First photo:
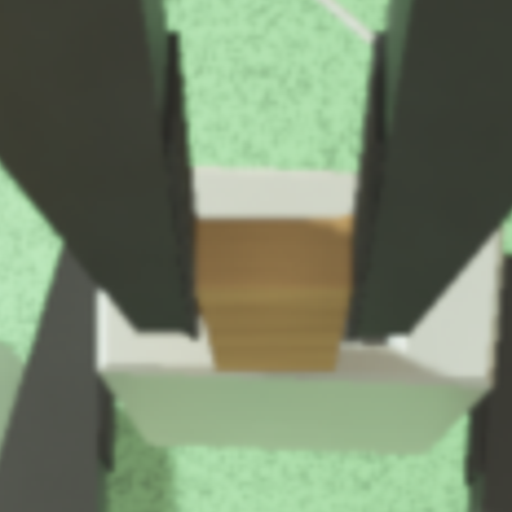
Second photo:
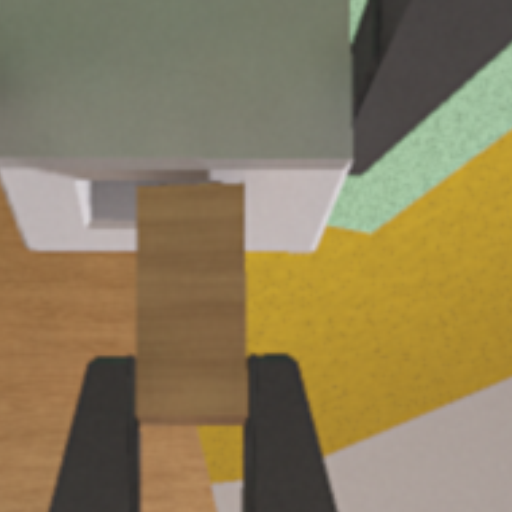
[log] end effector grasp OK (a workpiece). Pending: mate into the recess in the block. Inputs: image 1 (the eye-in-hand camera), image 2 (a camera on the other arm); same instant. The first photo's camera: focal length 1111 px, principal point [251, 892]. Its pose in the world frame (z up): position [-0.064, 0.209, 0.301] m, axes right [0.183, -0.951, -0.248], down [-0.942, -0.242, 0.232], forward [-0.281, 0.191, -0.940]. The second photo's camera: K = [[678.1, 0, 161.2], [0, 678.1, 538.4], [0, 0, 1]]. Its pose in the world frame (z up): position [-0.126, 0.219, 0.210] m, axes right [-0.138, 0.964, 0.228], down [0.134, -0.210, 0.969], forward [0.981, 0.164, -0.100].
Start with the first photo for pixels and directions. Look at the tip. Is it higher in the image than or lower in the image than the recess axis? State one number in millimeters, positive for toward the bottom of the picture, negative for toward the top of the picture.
+6.3
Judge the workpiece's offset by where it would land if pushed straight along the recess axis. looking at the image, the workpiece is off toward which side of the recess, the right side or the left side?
the left side
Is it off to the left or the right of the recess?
left
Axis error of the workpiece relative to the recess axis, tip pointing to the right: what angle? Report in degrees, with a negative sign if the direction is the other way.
+0.8
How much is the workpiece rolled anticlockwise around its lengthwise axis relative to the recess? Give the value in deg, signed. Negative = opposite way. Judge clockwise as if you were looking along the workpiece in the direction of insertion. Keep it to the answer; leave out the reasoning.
+2.3
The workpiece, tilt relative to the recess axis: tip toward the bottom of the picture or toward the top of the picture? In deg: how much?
down, 1.8 deg
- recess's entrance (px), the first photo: [325, 294]
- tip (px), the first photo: [275, 344]
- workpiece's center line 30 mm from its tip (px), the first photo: [273, 261]
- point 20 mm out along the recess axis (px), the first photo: [334, 242]
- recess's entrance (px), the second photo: [149, 206]
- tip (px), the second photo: [190, 196]
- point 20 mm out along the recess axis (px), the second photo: [148, 332]
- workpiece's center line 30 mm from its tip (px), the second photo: [191, 403]
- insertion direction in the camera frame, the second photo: [0.01, -1.00, 0.09]
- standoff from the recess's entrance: 2.6 mm
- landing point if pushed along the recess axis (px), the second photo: [190, 179]
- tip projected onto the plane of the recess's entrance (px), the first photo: [274, 349]
